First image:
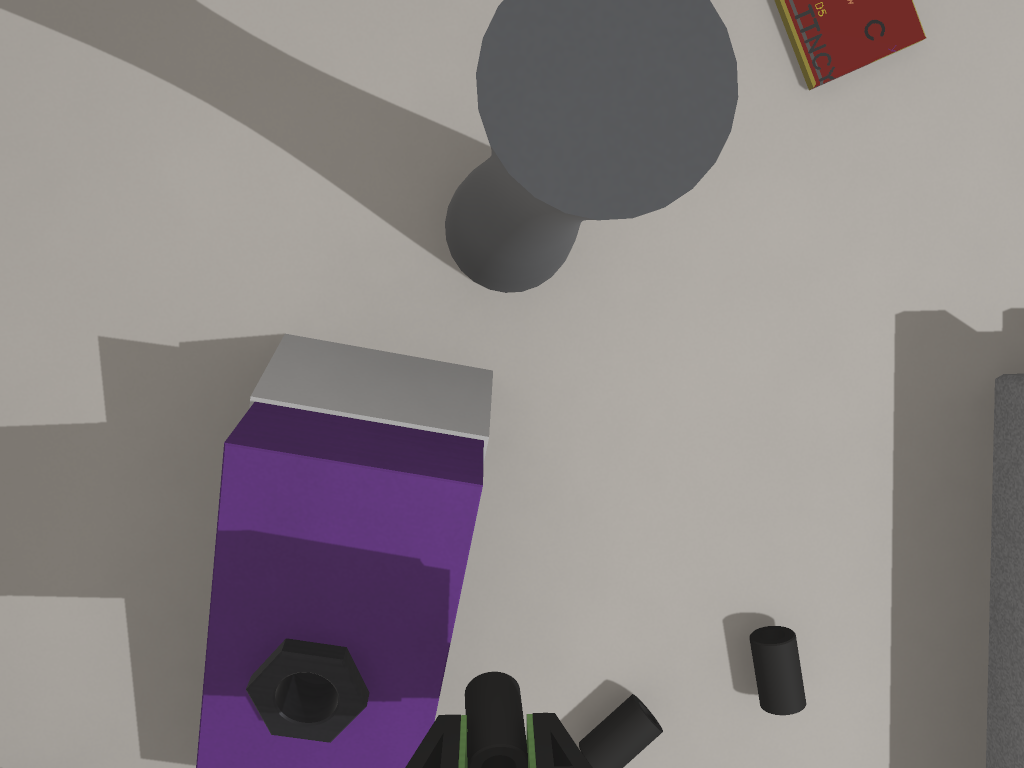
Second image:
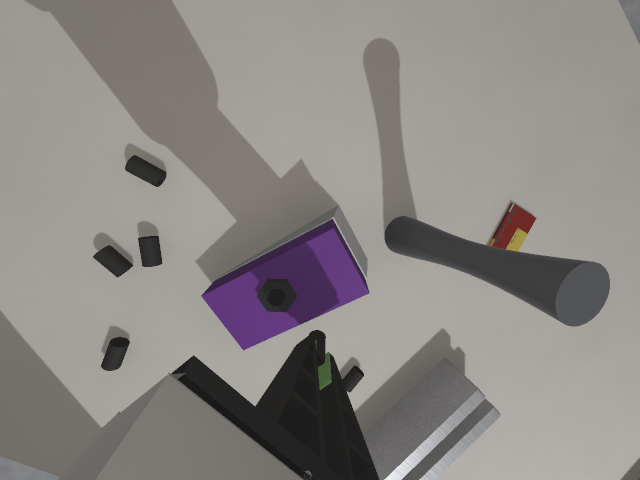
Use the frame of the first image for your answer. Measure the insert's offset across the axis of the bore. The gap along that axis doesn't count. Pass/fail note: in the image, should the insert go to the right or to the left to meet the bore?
To the left

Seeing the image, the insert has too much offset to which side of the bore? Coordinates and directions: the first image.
The right

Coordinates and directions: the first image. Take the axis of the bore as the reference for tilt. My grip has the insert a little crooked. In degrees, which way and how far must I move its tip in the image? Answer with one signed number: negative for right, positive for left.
-3.9°

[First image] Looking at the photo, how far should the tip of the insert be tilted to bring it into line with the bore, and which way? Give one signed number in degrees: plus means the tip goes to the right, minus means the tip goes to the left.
3.9°

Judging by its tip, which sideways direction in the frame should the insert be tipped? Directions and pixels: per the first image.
Right

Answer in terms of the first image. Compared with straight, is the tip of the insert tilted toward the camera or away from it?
The tip is tilted 3.4° toward the camera.

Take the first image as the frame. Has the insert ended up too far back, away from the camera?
No

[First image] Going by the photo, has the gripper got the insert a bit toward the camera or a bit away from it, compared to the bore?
A bit toward the camera, 7.1 mm.

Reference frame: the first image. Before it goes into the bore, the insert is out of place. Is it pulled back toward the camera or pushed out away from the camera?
Pulled back
